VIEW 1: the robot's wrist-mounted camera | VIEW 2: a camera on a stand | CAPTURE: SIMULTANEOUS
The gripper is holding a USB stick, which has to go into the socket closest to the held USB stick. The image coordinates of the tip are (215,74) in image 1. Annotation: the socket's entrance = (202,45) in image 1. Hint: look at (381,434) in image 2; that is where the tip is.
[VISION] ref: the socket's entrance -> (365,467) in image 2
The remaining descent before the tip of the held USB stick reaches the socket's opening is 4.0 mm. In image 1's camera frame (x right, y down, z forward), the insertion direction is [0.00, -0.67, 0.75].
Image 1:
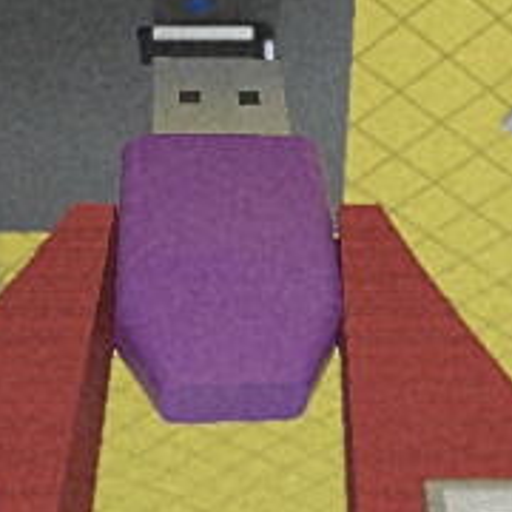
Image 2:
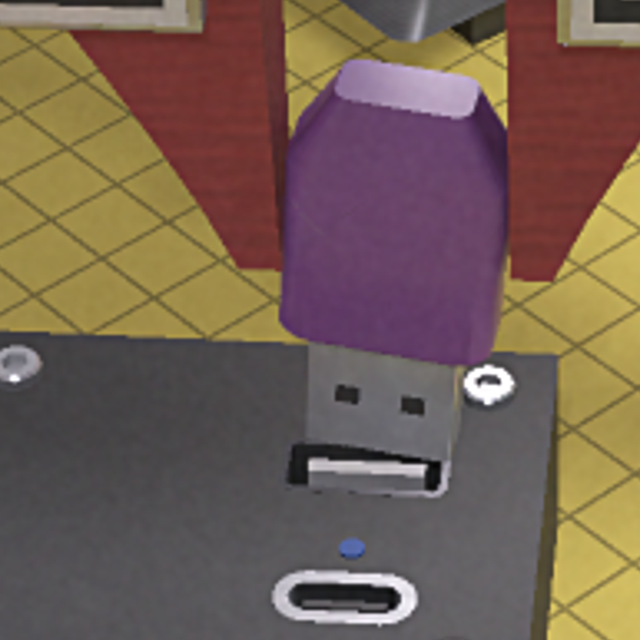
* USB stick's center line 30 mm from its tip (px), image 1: (231,345)
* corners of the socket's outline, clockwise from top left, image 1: (135,25), (266,25), (266,65), (140,65)
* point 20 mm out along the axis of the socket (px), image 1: (187,198)
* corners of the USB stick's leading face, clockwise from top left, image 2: (315,402), (460,428), (449,465), (303,439)
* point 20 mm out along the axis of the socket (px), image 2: (356,277)
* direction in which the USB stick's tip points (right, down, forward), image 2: [-0.04, 0.71, 0.71]
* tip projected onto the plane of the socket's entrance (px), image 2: (383,470)
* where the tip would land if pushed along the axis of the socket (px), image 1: (217,47)
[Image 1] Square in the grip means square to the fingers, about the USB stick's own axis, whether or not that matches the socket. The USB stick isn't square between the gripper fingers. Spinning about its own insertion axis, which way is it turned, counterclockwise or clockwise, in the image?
clockwise
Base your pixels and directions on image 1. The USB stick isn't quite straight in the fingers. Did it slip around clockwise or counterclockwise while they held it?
It slipped around clockwise, 6 degrees.
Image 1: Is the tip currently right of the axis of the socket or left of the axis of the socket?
right
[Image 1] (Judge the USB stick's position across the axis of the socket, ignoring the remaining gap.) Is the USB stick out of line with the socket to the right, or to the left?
right
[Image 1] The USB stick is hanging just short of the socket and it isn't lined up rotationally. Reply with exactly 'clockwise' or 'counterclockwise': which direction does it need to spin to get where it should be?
counterclockwise
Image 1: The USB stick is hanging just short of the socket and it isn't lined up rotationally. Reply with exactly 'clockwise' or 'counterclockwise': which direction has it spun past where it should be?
clockwise
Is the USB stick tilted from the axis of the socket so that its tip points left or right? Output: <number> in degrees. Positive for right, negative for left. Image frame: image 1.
-5
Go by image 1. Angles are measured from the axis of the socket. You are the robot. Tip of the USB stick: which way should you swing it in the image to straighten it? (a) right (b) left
a
